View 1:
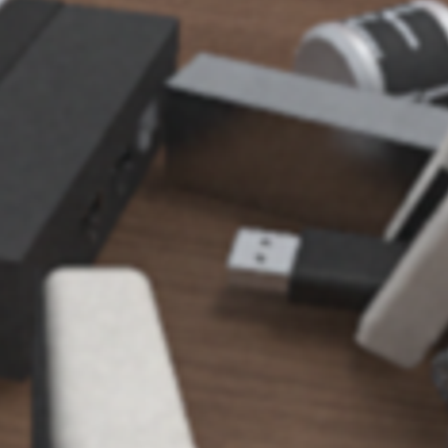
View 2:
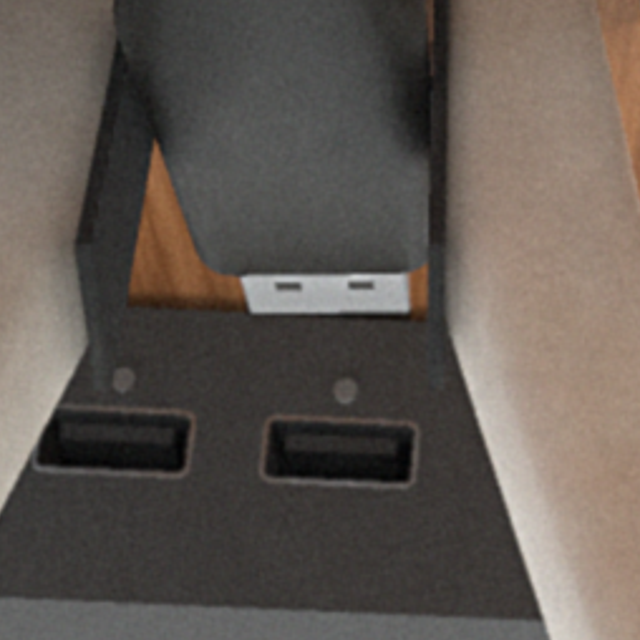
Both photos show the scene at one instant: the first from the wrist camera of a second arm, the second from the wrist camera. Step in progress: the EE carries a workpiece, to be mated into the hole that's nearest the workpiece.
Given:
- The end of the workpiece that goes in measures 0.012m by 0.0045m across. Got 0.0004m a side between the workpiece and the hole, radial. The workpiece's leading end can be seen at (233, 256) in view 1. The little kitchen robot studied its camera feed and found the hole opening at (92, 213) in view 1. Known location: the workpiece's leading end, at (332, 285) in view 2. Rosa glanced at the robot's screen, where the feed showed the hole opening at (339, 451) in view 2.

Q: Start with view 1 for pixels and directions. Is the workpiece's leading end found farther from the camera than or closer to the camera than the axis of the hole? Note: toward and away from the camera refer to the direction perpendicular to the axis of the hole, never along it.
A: Farther
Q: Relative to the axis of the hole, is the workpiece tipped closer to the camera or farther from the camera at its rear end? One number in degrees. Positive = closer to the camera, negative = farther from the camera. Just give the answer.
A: -1.2
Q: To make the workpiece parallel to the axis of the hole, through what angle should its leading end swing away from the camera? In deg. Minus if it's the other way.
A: +1.2
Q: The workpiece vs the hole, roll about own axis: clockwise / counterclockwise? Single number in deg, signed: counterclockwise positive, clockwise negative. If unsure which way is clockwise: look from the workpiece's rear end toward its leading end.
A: +3.3
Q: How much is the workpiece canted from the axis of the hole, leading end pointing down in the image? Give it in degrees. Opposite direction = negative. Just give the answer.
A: +1.3
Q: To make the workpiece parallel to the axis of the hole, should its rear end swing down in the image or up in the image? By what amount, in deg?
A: Down, 1.3 degrees
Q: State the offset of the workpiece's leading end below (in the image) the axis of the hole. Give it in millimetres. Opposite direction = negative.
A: +3.7
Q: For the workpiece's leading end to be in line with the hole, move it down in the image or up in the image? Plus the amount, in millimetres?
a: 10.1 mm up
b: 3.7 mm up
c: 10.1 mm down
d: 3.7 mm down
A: b
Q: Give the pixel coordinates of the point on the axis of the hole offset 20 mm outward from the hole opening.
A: (191, 229)
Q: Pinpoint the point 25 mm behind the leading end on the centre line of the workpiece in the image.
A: (363, 273)
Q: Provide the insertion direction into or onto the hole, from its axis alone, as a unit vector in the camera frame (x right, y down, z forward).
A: [-0.96, -0.16, 0.24]
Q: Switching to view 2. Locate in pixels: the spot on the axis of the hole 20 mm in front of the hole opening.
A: (329, 376)
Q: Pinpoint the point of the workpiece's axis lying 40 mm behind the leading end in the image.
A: (280, 43)
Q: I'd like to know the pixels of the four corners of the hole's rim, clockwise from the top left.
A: (269, 418), (415, 425), (411, 484), (262, 477)
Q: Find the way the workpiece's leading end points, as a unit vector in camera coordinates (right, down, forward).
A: [-0.06, 0.48, 0.87]
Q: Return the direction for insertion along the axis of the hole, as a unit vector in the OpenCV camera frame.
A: [-0.09, 0.49, 0.87]
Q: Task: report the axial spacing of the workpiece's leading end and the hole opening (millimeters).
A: 28.5 mm
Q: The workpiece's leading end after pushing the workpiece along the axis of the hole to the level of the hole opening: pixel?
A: (346, 403)
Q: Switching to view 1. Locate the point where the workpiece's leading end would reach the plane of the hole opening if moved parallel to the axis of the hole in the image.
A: (91, 233)
